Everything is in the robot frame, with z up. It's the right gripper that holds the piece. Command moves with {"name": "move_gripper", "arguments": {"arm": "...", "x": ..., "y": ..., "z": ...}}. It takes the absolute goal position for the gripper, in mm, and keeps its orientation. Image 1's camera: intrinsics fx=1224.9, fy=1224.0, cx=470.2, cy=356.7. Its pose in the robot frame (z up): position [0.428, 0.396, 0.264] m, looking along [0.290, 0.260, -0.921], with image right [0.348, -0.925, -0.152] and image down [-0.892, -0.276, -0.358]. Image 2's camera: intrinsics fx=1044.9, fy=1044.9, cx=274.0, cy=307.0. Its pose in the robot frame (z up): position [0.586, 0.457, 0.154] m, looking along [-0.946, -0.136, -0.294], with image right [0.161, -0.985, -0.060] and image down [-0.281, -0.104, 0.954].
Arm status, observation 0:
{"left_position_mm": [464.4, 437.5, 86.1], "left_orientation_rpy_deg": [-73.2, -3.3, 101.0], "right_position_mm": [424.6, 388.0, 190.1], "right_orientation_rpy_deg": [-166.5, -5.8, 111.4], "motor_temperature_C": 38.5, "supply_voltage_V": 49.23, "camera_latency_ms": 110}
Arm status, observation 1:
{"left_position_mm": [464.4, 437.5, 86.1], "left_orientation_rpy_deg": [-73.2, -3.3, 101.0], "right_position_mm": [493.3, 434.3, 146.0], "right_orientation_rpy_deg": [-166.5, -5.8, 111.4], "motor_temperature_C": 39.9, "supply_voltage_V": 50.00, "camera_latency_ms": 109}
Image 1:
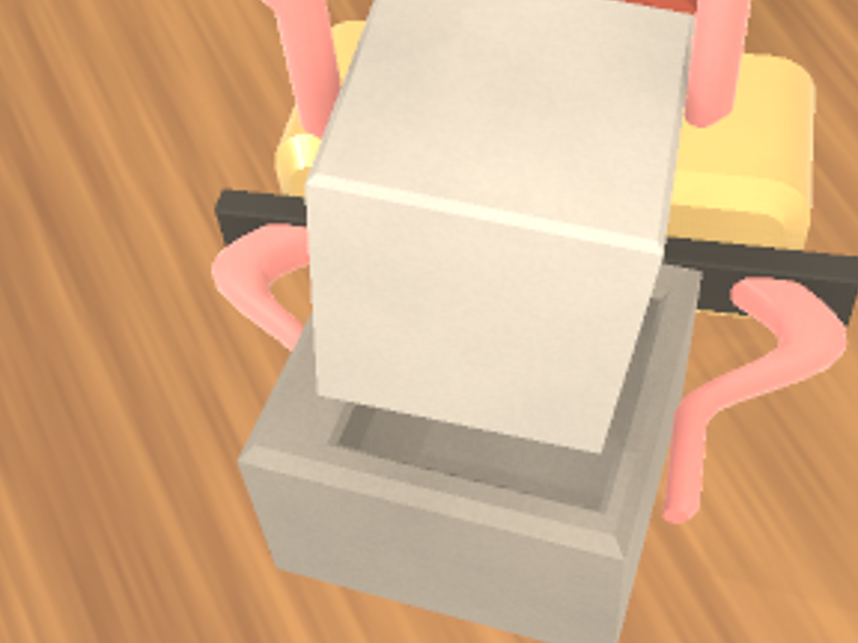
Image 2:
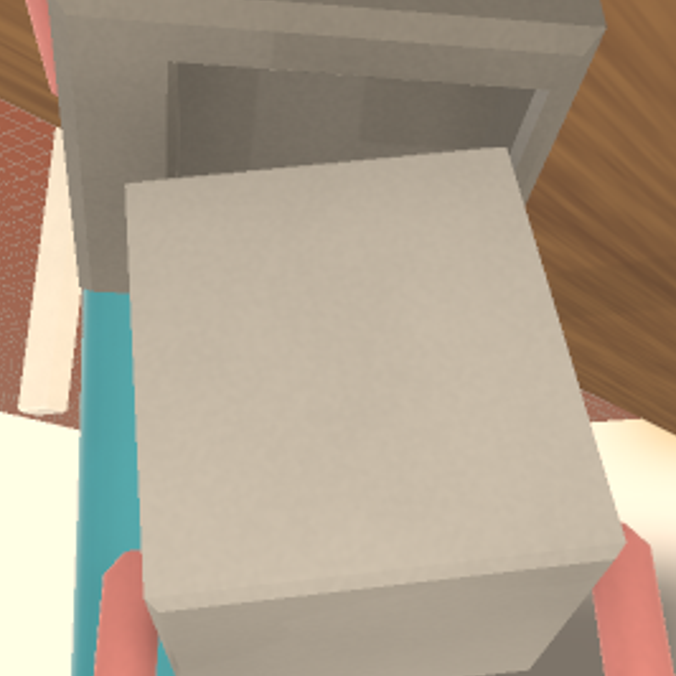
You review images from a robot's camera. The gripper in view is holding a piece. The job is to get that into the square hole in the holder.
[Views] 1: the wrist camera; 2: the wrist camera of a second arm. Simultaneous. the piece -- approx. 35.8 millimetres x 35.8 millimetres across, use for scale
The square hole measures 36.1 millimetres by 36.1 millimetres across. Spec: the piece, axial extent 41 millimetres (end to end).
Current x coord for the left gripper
464.4 mm

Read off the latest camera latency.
109 ms
